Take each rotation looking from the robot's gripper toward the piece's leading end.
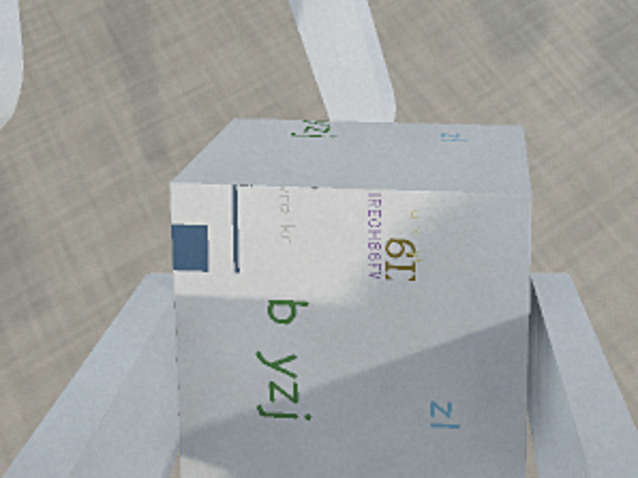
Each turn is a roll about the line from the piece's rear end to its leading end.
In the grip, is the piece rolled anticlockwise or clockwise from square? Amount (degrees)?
0°
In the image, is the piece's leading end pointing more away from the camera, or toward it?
away
